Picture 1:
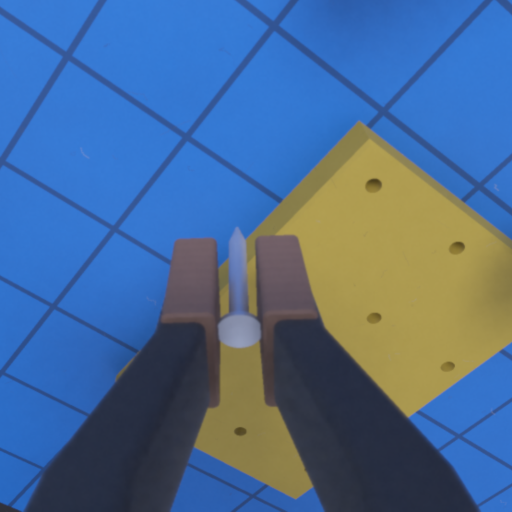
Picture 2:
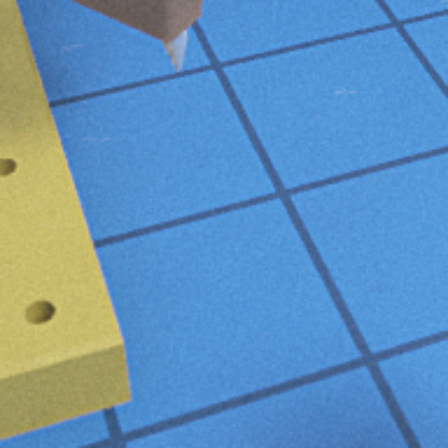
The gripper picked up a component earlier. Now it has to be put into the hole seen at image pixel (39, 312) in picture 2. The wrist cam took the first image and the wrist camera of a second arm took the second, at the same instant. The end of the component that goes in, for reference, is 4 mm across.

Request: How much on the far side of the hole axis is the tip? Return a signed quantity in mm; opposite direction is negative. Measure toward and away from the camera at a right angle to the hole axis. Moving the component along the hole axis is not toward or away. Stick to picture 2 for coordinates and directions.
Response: 27.6
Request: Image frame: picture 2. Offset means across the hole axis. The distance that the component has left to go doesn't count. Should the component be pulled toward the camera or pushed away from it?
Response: pulled
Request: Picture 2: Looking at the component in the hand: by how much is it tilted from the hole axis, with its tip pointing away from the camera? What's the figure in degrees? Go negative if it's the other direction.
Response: -3
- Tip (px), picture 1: [237, 227]
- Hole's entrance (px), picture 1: [373, 185]
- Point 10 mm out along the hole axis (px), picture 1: [382, 204]
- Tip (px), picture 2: [178, 71]
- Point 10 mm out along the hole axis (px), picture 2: [31, 263]
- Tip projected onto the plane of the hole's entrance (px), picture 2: [186, 160]
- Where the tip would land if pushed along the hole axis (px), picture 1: [235, 190]
